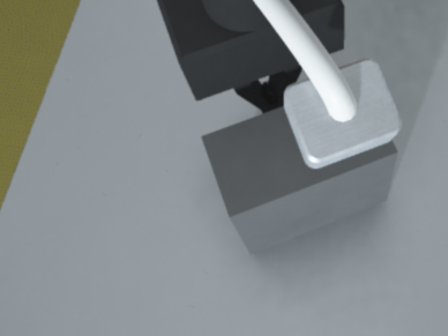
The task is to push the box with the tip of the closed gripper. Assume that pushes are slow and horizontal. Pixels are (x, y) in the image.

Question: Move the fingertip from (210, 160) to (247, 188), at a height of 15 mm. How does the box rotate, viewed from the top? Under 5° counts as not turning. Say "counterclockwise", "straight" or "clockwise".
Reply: counterclockwise
